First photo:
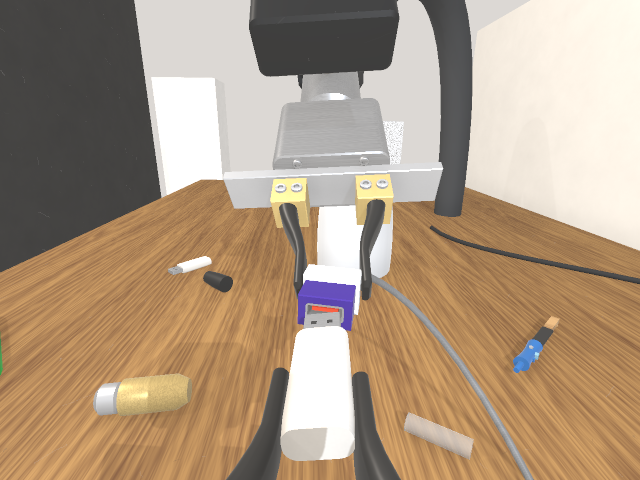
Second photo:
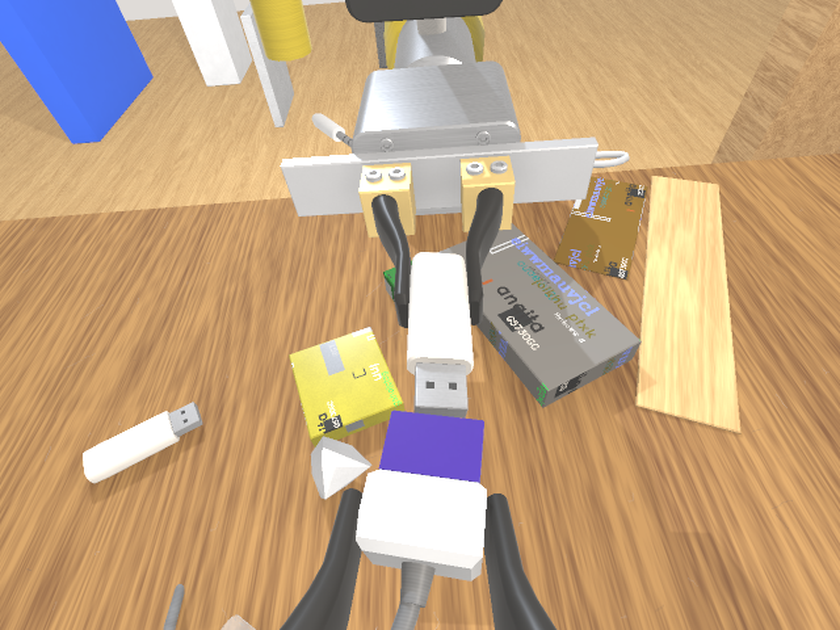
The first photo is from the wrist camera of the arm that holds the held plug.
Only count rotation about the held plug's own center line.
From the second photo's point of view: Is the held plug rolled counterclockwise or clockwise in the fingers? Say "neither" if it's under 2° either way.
clockwise

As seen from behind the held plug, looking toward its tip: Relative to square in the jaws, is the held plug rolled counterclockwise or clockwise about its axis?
counterclockwise

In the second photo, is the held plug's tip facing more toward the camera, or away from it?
toward

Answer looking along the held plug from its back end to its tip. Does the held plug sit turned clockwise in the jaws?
no

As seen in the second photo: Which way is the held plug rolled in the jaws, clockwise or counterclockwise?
clockwise
